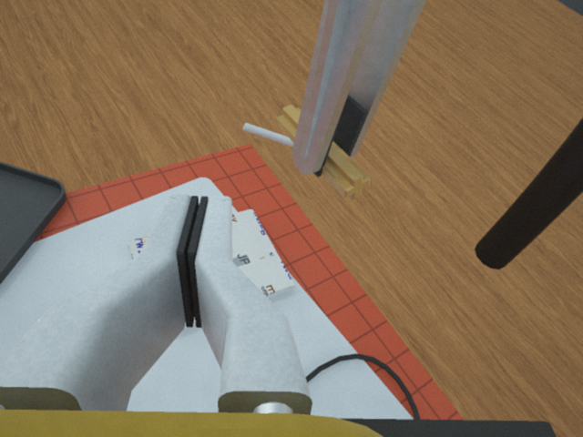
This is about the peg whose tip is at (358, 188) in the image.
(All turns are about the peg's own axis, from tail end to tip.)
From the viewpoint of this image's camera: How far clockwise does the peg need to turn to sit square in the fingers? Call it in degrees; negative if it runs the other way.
16.5
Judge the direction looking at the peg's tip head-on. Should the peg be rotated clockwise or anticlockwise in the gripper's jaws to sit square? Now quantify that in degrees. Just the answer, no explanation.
clockwise, 16.5 degrees
